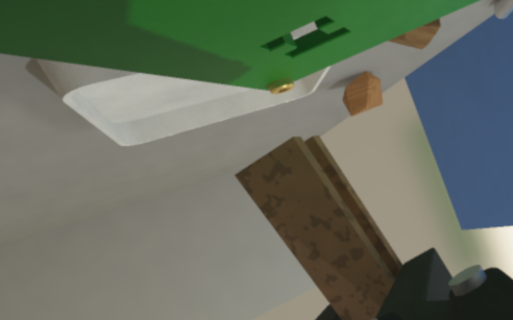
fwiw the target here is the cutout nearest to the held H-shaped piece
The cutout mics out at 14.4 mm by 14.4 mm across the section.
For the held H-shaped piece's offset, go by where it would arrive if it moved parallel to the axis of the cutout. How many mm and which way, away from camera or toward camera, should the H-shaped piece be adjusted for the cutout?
7.0 mm away from the camera.
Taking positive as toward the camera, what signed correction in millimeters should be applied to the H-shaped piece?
-7.0 mm
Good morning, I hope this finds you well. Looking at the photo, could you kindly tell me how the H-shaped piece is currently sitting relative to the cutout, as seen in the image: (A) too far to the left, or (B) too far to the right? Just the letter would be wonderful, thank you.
A
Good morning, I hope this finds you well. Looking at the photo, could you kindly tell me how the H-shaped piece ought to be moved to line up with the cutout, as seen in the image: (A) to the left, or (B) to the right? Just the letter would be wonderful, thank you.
B
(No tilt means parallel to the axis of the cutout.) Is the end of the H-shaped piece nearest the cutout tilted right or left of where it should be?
left
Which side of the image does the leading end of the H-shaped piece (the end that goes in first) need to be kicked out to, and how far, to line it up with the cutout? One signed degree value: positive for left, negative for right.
-9°
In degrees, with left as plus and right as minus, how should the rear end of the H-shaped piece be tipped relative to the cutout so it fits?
+9°
